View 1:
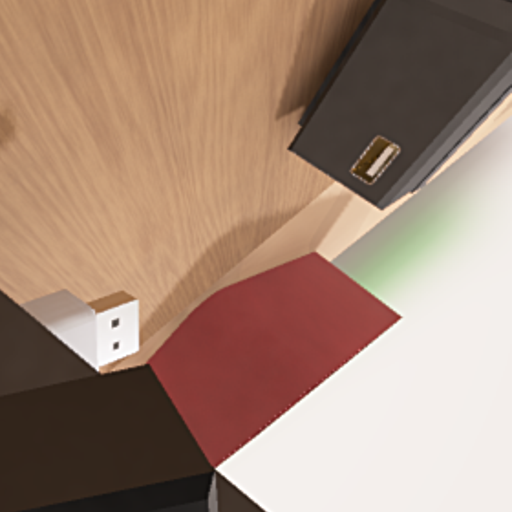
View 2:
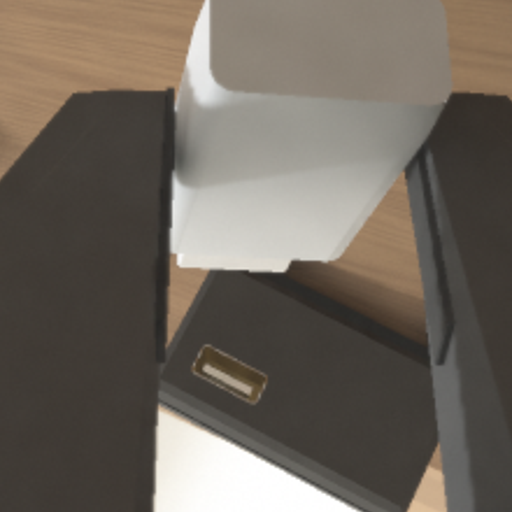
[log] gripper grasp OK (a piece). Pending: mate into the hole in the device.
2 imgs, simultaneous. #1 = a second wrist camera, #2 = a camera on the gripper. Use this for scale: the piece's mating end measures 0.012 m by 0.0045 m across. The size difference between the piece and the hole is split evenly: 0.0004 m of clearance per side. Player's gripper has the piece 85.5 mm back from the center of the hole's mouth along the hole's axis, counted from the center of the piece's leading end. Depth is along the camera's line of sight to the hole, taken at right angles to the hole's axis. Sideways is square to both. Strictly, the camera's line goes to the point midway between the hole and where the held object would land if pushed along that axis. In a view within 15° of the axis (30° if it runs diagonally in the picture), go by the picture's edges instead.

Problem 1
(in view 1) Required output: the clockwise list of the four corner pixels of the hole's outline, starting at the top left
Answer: [378, 136], [400, 148], [370, 184], [350, 171]
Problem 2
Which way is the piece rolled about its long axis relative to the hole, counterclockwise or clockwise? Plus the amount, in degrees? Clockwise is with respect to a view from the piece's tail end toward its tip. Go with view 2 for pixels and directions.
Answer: Counterclockwise, 28°
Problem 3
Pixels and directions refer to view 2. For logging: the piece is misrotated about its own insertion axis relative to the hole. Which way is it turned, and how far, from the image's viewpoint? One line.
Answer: counterclockwise 28 degrees
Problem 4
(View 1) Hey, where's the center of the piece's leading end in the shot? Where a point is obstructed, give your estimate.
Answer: [130, 320]
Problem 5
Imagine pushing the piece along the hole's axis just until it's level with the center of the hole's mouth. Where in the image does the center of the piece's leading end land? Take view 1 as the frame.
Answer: [381, 165]
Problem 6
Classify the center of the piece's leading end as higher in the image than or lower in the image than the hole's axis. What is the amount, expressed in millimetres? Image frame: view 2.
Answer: Lower, 1.6 mm
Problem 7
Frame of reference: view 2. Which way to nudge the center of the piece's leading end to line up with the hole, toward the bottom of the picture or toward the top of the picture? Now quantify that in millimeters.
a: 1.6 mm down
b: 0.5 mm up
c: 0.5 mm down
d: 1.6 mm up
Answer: d
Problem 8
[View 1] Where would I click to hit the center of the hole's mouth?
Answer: [374, 160]
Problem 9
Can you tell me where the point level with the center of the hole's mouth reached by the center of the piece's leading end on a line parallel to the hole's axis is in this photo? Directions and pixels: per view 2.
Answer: [224, 382]
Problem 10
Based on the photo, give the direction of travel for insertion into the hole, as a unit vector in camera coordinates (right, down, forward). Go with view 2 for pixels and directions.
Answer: [0.00, 0.34, 0.94]
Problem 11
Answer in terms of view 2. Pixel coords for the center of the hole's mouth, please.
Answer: [229, 374]
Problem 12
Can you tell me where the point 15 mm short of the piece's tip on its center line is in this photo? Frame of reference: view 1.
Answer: [68, 343]
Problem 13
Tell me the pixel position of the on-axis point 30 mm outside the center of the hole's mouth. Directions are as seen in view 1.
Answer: [299, 206]
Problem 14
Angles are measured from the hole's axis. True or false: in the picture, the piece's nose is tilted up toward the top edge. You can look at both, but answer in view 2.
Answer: False
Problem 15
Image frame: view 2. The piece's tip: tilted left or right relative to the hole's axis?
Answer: Left
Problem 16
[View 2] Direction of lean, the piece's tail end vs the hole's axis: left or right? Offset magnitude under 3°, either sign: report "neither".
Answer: Right
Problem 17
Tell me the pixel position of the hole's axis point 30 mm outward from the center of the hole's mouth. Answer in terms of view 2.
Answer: [232, 340]
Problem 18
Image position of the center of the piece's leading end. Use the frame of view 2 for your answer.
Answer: [231, 251]
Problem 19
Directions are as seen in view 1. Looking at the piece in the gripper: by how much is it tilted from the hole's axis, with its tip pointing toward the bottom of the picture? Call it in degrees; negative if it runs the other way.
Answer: 9
